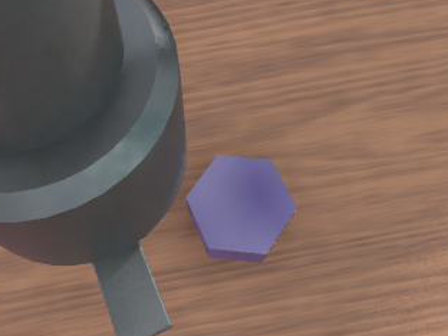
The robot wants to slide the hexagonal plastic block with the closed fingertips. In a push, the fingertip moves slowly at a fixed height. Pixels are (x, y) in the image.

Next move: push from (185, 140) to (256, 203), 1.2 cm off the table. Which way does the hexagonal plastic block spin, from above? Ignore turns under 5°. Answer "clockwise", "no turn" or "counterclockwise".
clockwise
